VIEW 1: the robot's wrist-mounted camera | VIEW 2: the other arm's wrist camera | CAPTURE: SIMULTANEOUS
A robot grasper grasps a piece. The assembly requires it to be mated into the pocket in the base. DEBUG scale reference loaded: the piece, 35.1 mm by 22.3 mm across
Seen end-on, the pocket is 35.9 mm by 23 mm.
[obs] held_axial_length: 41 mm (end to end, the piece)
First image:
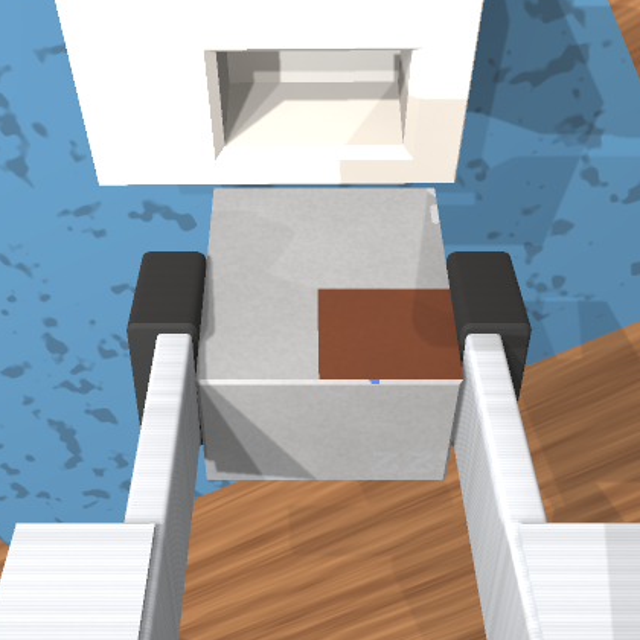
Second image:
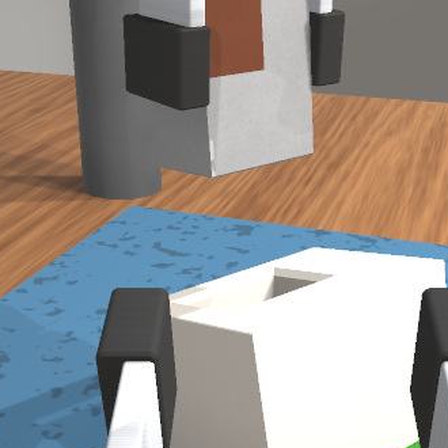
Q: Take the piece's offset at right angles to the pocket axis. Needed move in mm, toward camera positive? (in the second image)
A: -2 mm

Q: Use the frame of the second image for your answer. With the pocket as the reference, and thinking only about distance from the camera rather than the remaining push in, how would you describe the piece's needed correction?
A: Further from the camera

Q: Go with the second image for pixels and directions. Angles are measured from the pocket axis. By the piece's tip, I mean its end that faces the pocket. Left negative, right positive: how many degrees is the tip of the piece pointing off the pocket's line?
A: -4°

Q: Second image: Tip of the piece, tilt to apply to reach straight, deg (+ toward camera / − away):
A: 6°
